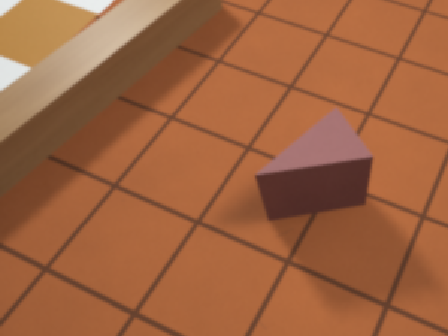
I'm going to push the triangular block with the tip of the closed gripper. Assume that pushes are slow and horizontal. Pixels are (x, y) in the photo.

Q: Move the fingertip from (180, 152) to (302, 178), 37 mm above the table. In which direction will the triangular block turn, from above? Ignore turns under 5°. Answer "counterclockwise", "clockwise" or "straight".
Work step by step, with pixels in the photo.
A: In the photo, it goes mostly right.
The center of mass is at (323, 172). Projected to the push's height, it's at (322, 151).
The push's line passes below the center of mass.
Pushing right, below the center of mass, turns it counterclockwise.
Answer: counterclockwise
